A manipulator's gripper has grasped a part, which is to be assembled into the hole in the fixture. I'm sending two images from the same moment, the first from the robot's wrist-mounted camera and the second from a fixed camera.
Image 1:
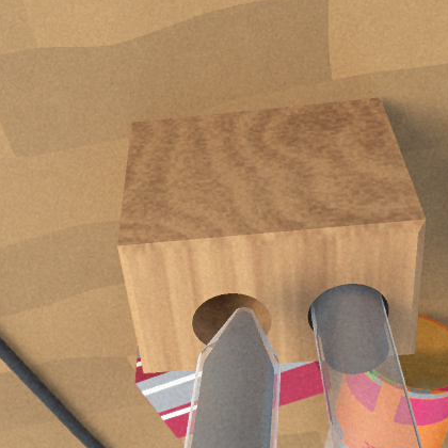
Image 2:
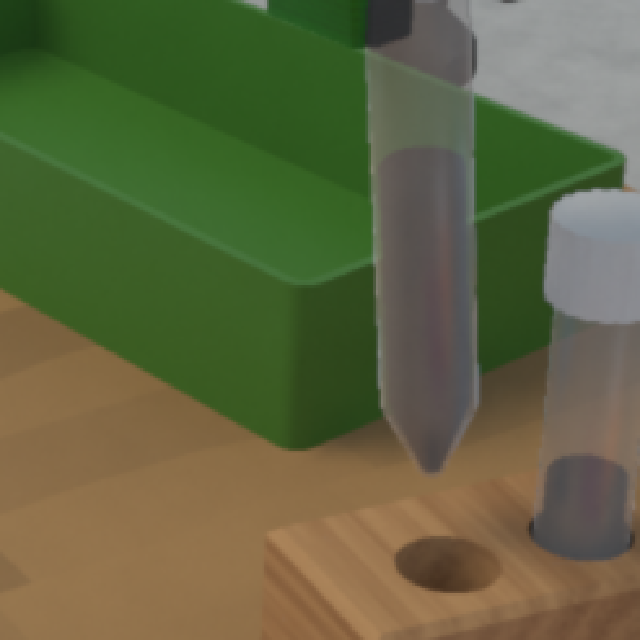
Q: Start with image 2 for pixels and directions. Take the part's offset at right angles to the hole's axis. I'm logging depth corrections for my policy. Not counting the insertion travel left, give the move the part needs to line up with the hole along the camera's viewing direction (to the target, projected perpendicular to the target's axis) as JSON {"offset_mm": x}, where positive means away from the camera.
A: {"offset_mm": -11.7}
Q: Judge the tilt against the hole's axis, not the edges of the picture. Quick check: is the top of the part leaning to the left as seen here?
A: Yes.
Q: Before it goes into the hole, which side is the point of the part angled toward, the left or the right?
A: It's angled toward the right.
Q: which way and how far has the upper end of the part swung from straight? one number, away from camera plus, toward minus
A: -6°
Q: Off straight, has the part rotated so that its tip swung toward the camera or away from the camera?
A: Away from the camera
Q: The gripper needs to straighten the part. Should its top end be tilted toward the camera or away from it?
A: away
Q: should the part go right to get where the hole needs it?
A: yes
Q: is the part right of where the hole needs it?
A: no
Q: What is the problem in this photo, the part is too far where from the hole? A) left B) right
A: A
